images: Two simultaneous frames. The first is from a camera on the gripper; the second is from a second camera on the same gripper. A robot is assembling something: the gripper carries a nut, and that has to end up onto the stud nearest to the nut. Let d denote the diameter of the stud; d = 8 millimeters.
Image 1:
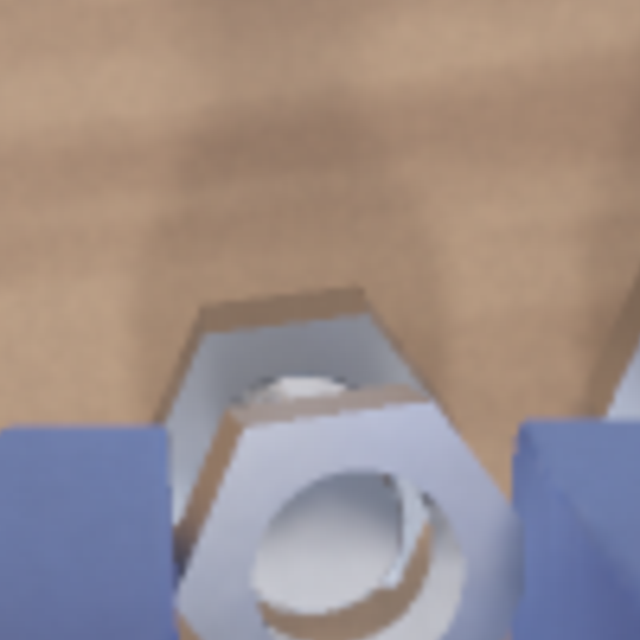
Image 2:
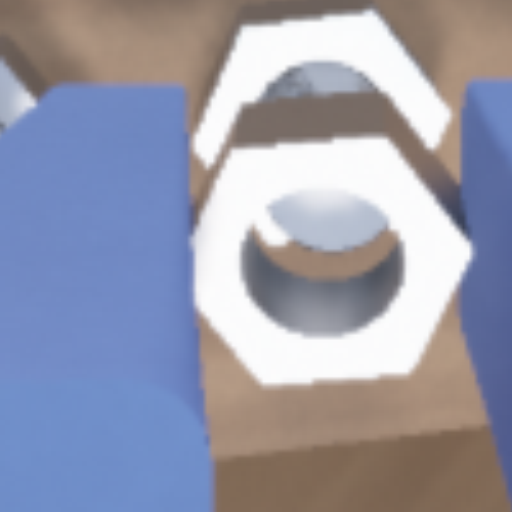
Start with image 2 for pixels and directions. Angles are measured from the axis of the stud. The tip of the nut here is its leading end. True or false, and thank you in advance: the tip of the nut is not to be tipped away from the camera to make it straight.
False
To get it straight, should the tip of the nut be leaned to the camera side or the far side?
Lean it 6° to the far side.
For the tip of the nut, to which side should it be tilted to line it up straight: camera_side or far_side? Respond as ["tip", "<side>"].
["tip", "far_side"]
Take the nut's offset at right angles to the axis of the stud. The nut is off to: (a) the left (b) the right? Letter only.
a
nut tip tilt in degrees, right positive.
6
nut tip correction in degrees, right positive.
-6
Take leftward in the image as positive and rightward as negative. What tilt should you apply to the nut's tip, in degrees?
6°
